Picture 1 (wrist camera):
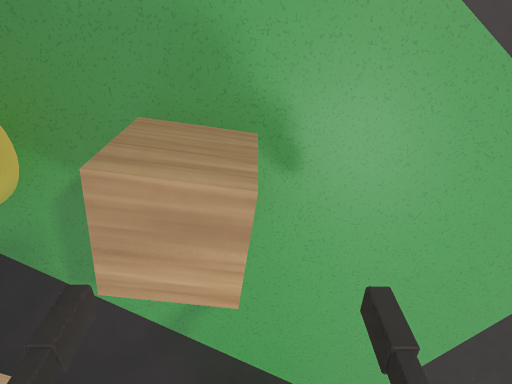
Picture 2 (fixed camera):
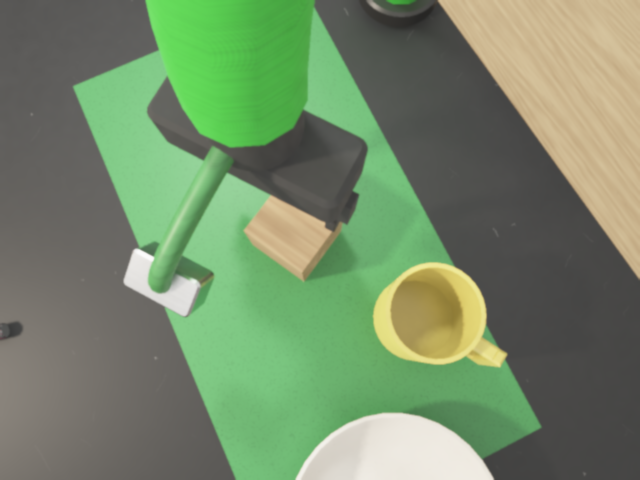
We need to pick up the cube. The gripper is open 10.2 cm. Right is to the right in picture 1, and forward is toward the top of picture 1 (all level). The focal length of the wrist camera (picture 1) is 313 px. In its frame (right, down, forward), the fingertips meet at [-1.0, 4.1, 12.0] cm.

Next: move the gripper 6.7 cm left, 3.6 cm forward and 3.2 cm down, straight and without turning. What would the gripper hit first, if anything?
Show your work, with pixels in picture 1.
Path of the gripper's tip: [229, 298] to [69, 175]
Height above the table: 7.6 cm to 4.5 cm
After 5.2 cm, a finger hits the cube at [253, 216].
Answer: The cube

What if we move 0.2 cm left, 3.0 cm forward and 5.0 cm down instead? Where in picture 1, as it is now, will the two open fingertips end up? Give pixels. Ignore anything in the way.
[122, 170] and [337, 172]

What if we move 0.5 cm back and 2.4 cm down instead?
[122, 263] and [345, 264]

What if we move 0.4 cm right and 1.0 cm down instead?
[115, 278] and [364, 279]

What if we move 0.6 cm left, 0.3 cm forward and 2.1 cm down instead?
[101, 254] and [334, 255]
